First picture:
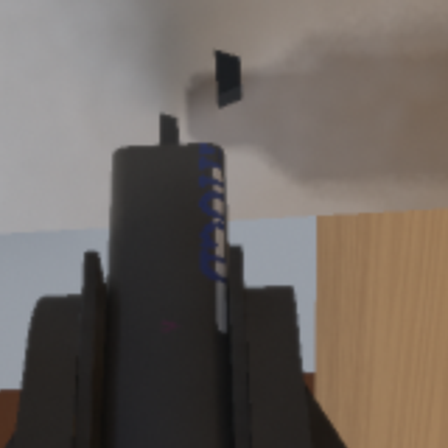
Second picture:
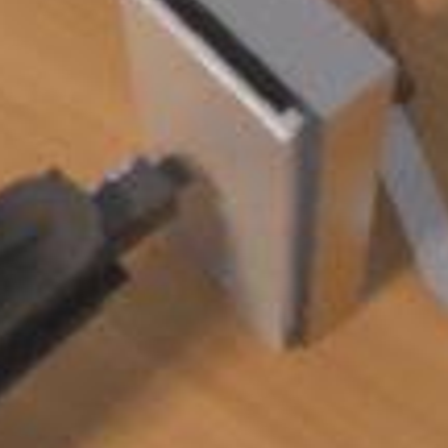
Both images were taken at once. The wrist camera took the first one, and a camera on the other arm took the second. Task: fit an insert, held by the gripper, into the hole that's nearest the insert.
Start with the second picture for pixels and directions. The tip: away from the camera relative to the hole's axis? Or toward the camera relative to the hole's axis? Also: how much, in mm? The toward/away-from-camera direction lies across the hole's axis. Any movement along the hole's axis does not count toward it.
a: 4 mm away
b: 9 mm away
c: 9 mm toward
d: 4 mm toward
d
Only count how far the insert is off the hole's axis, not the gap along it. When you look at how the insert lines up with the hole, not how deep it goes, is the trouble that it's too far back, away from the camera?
No
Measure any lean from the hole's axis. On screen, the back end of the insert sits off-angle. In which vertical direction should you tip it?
Down
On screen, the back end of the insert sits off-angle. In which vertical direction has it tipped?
Up
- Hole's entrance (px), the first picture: (228, 79)
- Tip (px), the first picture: (171, 134)
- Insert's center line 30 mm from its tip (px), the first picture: (171, 405)
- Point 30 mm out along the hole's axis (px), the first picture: (245, 338)
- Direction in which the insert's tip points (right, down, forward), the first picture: [-0.03, -0.81, 0.58]
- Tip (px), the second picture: (185, 166)
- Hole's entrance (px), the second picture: (213, 188)
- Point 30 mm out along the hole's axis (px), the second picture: (89, 286)
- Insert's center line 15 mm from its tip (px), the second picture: (121, 212)
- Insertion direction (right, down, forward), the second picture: [0.75, -0.58, 0.32]
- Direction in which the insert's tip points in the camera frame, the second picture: [0.77, -0.55, 0.33]
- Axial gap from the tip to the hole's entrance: 3 mm
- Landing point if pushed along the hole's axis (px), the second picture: (197, 158)
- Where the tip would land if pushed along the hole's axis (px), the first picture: (170, 114)
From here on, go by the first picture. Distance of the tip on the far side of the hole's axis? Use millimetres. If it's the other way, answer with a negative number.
5
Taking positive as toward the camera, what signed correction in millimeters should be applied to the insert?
+5 mm
